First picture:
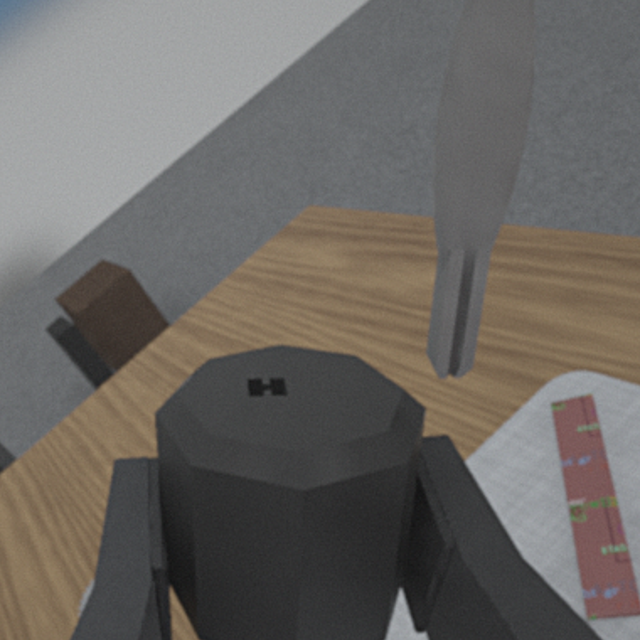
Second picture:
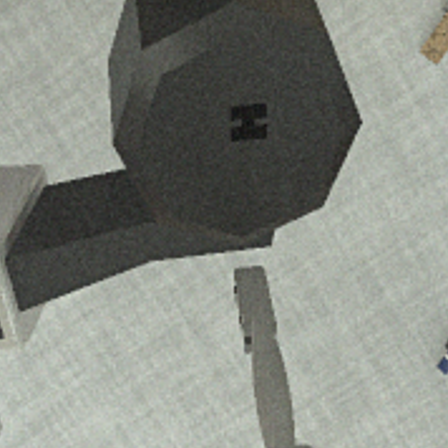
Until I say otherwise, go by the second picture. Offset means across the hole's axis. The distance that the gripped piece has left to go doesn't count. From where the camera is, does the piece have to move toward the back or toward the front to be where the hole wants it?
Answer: front

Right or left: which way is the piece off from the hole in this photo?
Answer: It's off to the left.

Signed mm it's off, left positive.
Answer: 4.0 mm
